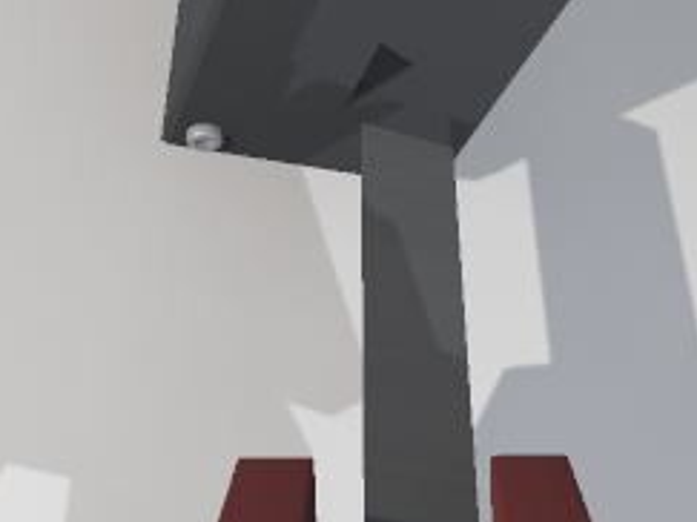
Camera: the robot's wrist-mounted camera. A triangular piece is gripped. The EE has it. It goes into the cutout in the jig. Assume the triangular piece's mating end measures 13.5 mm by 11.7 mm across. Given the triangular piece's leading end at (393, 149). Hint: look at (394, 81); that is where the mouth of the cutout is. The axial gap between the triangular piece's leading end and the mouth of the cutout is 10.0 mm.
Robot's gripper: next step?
Twist the triangular piece 20° clockwise, as seen from its rear end. Then push it straight in.
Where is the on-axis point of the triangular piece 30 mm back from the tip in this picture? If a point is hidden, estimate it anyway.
(400, 392)
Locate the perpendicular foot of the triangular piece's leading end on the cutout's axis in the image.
(396, 147)
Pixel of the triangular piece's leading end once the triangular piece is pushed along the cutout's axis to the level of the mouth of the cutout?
(391, 83)
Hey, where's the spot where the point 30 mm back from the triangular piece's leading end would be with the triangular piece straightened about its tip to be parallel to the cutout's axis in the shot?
(400, 392)
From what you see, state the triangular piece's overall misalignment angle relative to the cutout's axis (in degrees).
0°
